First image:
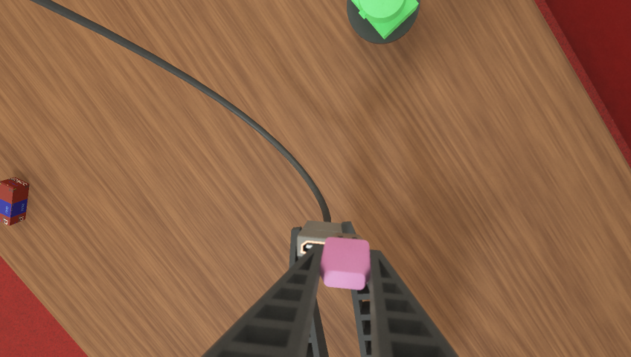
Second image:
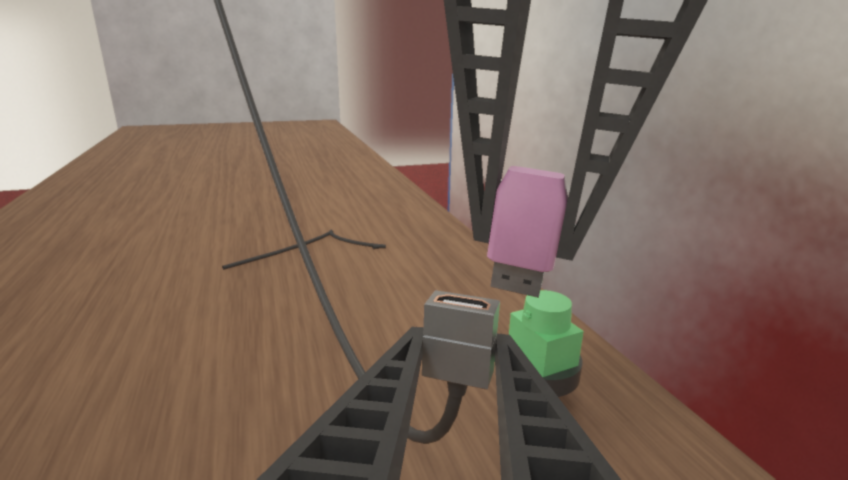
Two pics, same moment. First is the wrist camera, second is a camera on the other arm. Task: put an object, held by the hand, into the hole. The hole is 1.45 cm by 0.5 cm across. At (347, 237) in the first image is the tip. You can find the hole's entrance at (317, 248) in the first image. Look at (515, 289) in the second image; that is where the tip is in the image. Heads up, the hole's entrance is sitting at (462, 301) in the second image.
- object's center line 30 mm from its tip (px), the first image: (344, 272)
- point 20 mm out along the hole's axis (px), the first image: (308, 266)
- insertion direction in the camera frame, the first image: [0.19, -0.20, 0.96]
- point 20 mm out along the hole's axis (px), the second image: (467, 234)
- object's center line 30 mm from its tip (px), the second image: (533, 190)
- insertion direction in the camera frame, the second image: [-0.04, 0.96, 0.29]
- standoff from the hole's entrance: 3 mm
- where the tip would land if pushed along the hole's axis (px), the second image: (514, 298)
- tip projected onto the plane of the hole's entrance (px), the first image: (348, 235)

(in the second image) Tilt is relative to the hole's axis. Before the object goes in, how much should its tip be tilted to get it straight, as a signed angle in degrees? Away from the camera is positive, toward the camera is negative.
-5°

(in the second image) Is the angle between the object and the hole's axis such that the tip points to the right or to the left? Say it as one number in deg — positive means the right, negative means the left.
-4

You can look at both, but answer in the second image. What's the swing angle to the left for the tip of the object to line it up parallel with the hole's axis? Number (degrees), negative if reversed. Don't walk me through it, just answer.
-4

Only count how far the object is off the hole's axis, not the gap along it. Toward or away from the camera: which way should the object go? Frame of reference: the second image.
Toward the camera

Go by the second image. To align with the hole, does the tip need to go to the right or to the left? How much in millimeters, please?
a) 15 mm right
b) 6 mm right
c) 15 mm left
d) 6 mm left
c

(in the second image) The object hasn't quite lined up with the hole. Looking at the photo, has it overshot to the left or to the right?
It has overshot to the right.

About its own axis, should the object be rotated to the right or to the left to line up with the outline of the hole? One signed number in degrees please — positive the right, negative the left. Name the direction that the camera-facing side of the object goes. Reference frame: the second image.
1

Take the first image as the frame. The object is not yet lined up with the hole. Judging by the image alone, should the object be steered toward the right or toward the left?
Toward the left

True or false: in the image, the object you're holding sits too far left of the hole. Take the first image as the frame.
False

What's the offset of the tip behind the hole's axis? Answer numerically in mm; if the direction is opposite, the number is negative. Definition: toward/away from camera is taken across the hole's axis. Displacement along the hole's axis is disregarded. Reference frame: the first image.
-11
